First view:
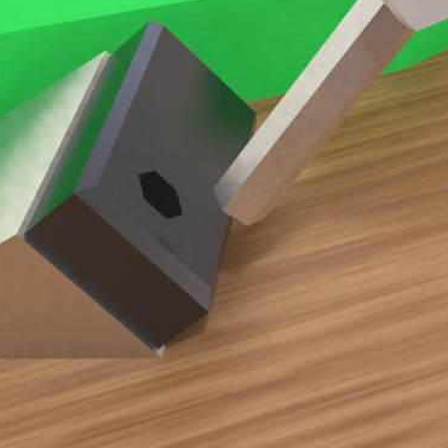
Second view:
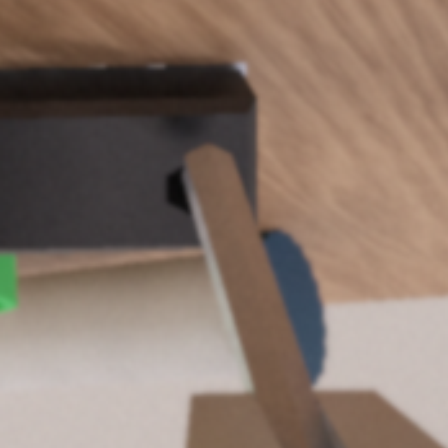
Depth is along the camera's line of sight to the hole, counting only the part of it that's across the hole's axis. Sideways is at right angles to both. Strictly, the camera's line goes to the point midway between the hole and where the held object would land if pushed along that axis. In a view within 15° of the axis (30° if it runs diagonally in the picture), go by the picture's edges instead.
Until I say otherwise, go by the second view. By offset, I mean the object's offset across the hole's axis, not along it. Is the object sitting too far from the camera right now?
No
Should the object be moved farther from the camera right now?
Yes
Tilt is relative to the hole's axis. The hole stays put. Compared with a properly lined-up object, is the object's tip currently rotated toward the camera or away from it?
The tip is rotated 12° toward the camera.
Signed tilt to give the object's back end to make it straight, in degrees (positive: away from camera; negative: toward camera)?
-12°
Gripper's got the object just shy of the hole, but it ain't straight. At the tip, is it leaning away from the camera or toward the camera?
Toward
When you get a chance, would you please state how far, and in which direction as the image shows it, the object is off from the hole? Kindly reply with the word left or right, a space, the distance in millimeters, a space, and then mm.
right 3 mm
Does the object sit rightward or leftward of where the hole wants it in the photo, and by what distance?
Rightward, 3 mm
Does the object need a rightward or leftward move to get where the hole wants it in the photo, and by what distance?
Leftward, 3 mm
